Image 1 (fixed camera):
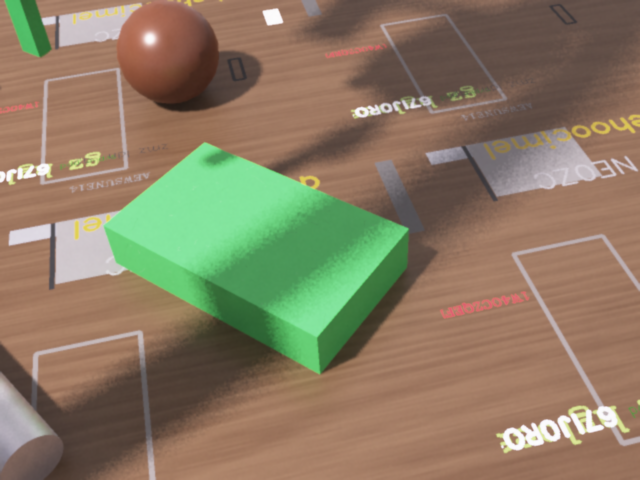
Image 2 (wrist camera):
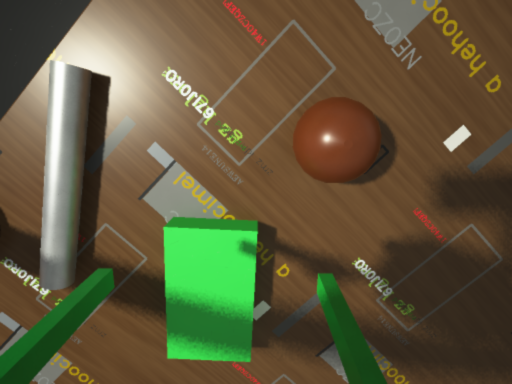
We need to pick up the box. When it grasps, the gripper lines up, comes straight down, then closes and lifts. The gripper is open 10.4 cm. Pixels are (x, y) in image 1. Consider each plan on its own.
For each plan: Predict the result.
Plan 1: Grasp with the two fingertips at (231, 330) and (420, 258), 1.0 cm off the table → It slips out as the fingers close.
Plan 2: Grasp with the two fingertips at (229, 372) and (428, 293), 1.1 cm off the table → It slips out as the fingers close.
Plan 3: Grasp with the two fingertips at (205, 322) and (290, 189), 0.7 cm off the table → It's held firmly, and lifts cleanly.
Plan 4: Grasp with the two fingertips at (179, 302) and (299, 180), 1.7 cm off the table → It's held firmly, and lifts cleanly.
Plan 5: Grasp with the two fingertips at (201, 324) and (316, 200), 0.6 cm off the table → It's held firmly, and lifts cleanly.
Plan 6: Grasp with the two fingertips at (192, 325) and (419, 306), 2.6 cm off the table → It slips out as the fingers close.
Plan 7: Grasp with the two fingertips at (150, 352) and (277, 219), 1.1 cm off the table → A finger hits the box on the way in.
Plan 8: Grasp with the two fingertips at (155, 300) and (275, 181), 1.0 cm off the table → It's held firmly, and lifts cleanly.
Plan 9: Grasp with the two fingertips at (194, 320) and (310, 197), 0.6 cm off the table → It's held firmly, and lifts cleanly.
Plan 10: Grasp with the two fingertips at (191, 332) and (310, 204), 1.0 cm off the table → It's held firmly, and lifts cleanly.
